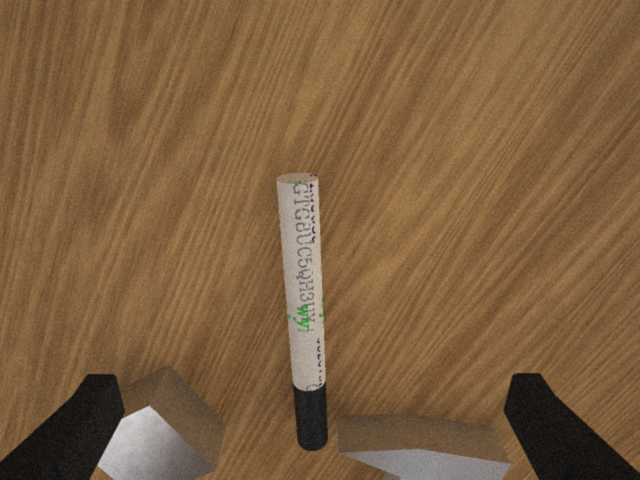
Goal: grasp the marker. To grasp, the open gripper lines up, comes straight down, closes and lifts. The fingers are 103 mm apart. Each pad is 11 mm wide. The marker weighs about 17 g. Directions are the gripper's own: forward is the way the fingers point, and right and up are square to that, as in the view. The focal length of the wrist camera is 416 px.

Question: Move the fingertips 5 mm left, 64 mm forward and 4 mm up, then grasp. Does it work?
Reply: No.

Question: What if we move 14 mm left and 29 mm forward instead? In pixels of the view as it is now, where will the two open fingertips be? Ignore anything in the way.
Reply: (117, 328) and (429, 327)

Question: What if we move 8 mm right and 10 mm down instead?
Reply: (156, 421) and (526, 420)
